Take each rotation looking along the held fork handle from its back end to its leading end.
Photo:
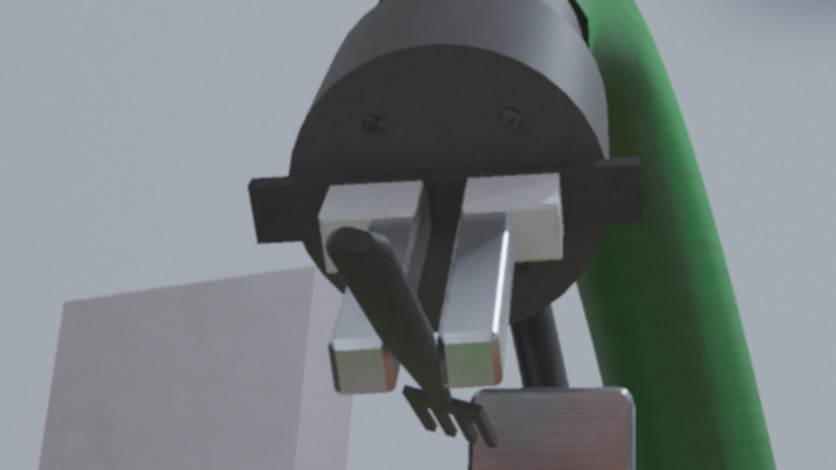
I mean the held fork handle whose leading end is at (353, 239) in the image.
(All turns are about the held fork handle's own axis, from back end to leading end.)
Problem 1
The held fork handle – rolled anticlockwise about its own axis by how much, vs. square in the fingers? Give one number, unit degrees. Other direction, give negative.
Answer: 19
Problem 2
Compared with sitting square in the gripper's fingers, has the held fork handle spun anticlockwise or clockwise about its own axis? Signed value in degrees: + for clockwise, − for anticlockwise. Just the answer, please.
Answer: -19
